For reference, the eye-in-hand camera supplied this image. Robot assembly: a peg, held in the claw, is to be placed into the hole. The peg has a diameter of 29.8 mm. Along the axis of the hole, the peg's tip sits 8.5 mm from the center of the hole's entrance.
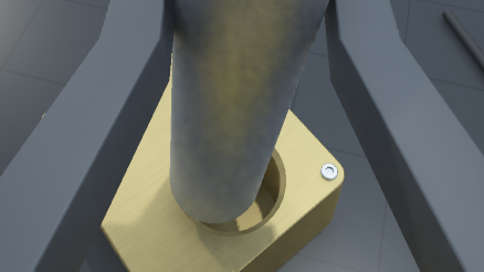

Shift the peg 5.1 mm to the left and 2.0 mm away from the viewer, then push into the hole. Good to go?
Not yet. That move goes the wrong way. Swing the peg's rear end 6° to the left and 4° away from the viewer, pivoting on its leading end. Move the peg 5.1 mm to the right and 2.0 mm away from the viewer. Then push it straight in.
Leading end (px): (215, 176)
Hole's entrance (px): (230, 178)
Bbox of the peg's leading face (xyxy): [170, 133, 259, 223]
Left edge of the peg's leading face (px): (169, 180)
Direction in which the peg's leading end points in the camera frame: [-0.11, 0.60, 0.79]
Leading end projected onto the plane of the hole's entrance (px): (216, 186)
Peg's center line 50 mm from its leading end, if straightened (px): (206, 102)
